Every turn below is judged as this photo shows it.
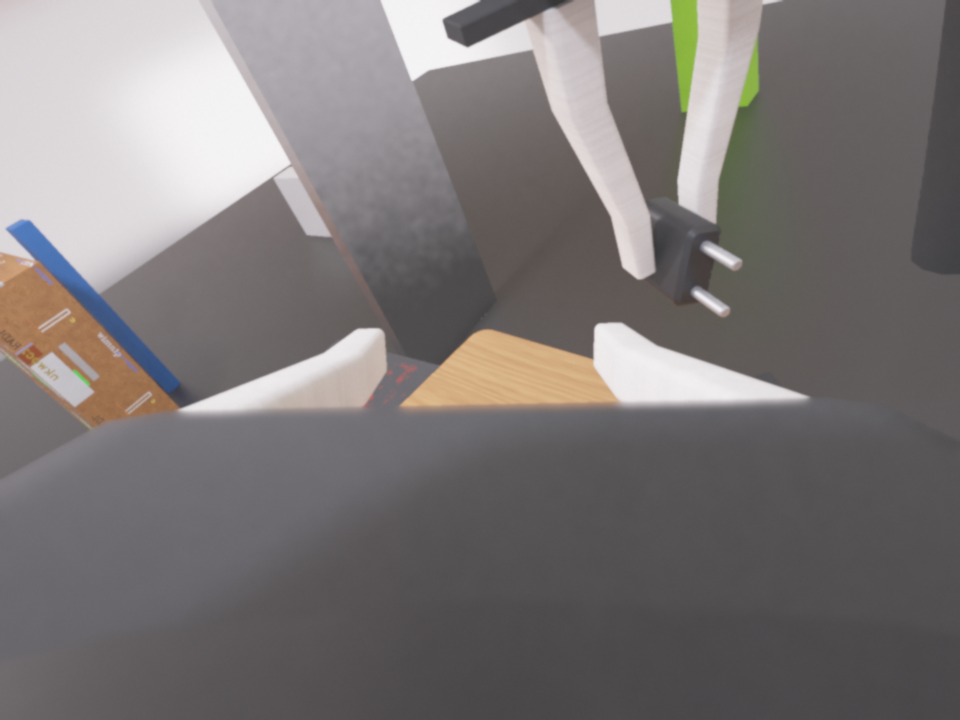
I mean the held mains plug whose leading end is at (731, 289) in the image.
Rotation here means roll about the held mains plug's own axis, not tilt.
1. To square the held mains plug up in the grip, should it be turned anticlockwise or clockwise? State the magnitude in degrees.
anticlockwise, 19°
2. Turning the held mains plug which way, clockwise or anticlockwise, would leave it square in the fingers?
anticlockwise
